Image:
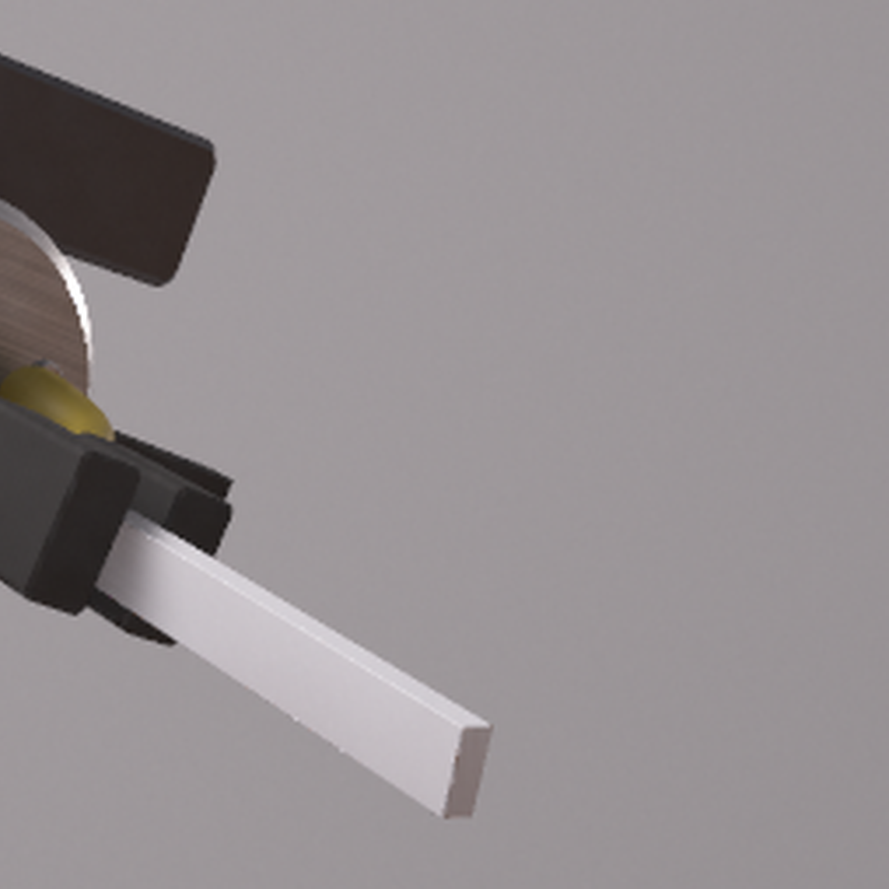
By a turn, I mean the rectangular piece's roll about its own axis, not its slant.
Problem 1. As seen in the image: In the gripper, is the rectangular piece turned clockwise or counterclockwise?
counterclockwise
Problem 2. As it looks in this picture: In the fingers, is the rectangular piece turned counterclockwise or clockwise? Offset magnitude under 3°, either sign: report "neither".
counterclockwise
